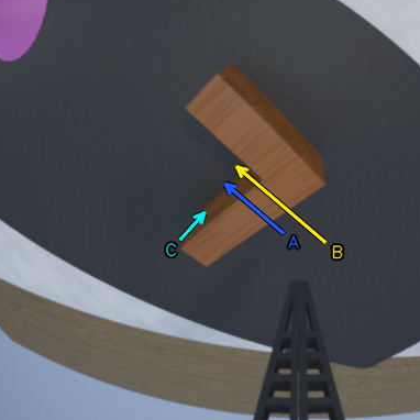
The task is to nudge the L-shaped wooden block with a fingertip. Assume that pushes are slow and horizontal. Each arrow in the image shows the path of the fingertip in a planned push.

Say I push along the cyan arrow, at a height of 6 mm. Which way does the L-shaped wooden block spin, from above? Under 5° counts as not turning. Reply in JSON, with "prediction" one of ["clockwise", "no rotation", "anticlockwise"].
{"prediction": "no rotation"}
